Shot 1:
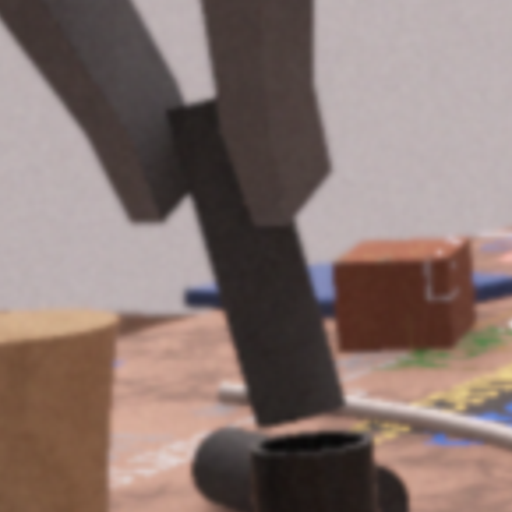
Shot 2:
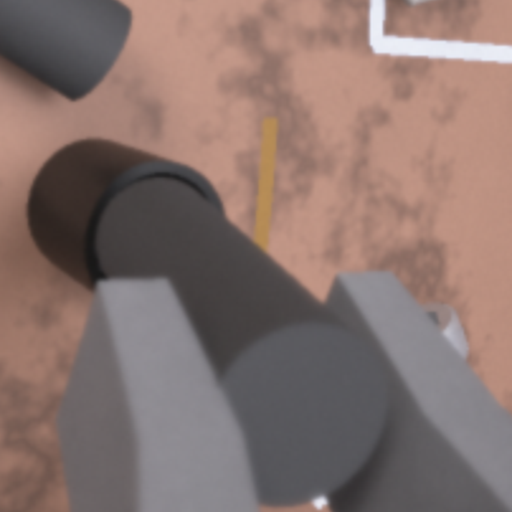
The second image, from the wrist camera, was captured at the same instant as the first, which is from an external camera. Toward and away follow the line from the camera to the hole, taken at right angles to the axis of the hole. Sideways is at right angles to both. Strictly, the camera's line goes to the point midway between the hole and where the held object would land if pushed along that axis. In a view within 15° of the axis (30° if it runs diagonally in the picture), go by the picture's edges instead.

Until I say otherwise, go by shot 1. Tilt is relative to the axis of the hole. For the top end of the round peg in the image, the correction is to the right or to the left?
right
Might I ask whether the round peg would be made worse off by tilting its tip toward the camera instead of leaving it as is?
Yes
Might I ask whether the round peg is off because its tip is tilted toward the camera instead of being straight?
Yes
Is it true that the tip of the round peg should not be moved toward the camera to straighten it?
Yes
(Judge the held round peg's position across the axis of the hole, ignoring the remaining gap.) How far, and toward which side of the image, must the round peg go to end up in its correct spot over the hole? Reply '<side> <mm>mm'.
right 1.2mm
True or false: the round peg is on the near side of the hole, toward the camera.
False
